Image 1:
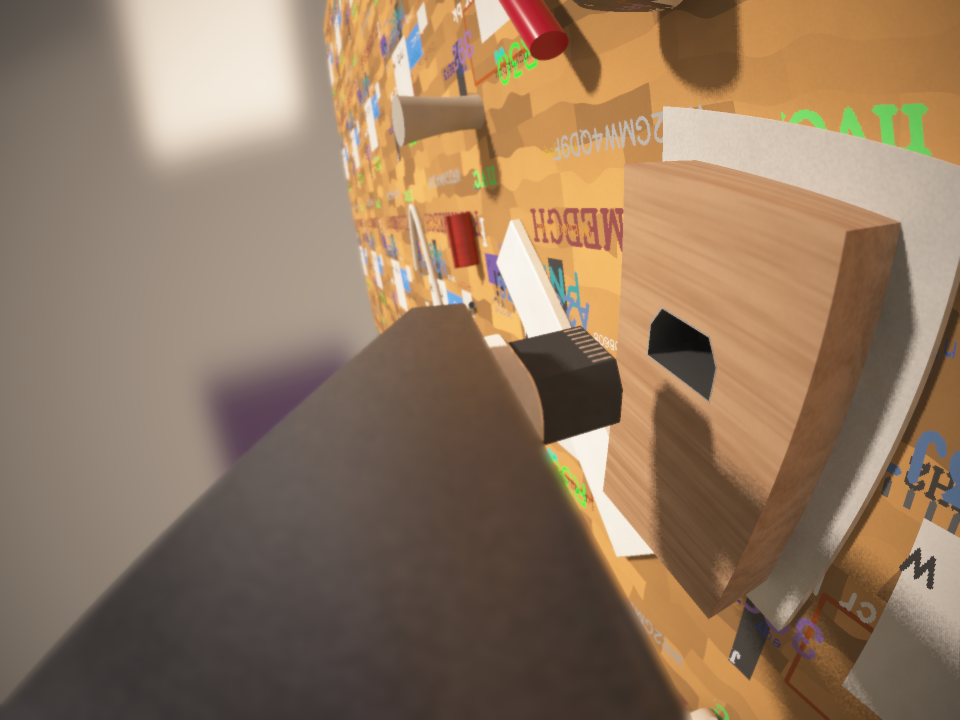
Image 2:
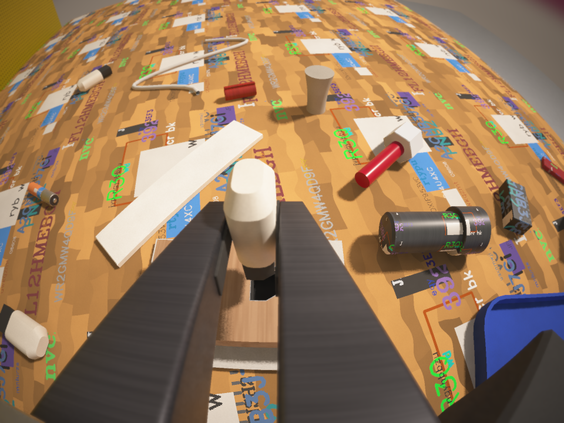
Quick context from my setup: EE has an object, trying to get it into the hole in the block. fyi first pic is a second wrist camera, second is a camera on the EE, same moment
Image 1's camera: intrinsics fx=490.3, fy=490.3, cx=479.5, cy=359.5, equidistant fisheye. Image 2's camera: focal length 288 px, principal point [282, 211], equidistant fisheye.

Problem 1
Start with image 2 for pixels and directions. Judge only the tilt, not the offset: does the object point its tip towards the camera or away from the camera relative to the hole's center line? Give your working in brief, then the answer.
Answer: If it were straight, the object would be seen about 24° from end-on
It's seen about 30° from end-on
Its tail end leans 30 - 24 = 6° away from the camera, so its tip points towards the camera
Answer: Towards
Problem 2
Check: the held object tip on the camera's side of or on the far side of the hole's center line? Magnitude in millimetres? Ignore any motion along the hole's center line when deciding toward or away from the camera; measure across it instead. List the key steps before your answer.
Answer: Image 2: tip at [261, 260], hole at [263, 280]
Image 1: tip at [597, 368], hole at [680, 350]
Let g be the gap along the axis, d the offset away from image 2's camera, and s the offset to the right in image 2
s ≈ 0.3 mm
In image 2 it looks 8.5 mm out along the axis: 0.35 g + 0.94 d = 8.5
In image 1 it looks 15.2 mm out along the axis: 0.78 g + 0.55 d - 0.3 s = 15.2
Solving: g = 17.9 mm, d = 2.4 mm
Answer: Far side, 2.4 mm
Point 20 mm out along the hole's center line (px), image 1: [594, 377]
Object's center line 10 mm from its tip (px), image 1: [546, 381]
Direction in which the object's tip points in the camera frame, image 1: [0.95, -0.23, 0.19]
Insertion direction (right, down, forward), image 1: [0.93, -0.25, 0.27]
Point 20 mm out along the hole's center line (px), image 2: [261, 263]
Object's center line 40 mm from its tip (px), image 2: [250, 194]
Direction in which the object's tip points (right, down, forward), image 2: [0.02, 0.63, 0.78]
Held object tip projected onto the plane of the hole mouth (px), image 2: [263, 275]
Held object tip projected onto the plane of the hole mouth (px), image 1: [672, 344]
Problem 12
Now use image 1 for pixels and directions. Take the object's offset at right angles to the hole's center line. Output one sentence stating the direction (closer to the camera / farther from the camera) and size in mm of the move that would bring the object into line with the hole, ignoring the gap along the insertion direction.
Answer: Move it 2.0 mm closer to the camera.
